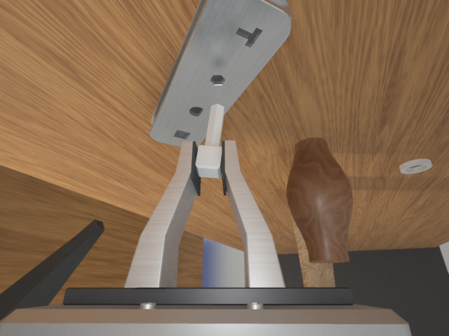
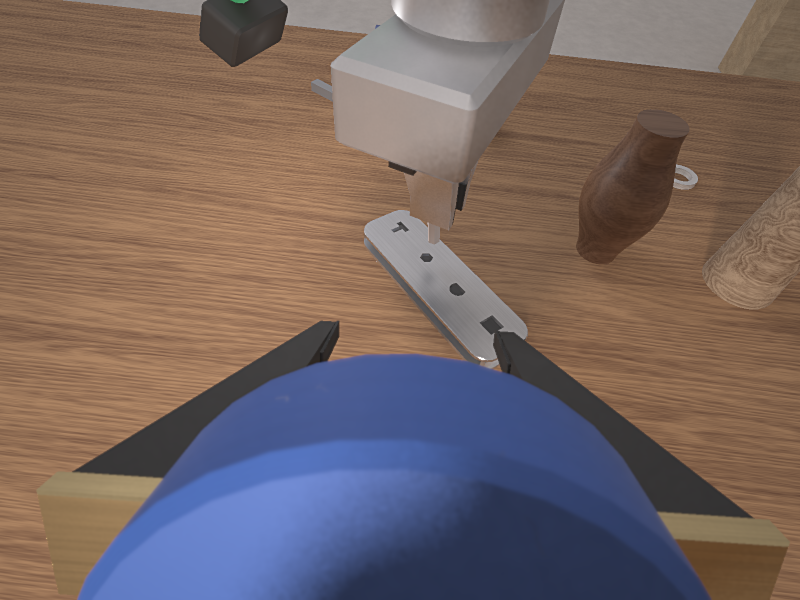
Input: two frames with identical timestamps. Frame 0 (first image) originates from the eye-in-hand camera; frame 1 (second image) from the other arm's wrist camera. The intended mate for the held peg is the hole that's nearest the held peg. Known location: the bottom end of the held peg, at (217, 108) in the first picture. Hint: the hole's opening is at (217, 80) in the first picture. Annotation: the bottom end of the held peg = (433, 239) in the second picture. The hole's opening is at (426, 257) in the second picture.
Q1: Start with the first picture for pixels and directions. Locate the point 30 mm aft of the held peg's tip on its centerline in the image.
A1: (210, 156)

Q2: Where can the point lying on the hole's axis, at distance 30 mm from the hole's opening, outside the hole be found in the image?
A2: (216, 125)

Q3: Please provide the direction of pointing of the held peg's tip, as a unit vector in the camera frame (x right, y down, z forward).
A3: [0.10, -0.88, 0.47]

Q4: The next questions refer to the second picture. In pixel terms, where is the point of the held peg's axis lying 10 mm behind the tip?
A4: (433, 228)

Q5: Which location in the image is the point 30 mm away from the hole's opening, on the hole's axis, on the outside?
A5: (431, 222)

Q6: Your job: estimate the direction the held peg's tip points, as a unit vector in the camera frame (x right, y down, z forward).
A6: [0.04, 0.58, 0.81]

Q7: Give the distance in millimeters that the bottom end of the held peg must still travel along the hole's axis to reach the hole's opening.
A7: 17 mm

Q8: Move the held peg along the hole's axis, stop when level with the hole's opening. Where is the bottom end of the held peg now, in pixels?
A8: (430, 258)

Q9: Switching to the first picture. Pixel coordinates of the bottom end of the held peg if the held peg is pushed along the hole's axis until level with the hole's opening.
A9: (218, 84)

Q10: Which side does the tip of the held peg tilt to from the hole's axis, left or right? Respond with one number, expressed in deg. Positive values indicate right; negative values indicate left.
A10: 6

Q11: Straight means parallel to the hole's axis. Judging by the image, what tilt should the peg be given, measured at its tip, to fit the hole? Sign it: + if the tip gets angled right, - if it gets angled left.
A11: -6°

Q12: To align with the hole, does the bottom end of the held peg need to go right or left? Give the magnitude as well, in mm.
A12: 0 mm

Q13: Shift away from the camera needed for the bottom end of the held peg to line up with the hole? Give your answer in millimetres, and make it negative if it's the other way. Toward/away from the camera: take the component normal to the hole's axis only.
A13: -3

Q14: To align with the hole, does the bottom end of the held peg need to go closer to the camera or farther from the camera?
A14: Closer

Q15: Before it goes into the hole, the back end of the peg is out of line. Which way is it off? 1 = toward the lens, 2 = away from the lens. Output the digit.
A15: 1

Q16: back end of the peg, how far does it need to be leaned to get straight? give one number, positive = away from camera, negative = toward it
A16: +4°

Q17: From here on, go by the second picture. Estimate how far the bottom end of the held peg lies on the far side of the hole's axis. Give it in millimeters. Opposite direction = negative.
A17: -1
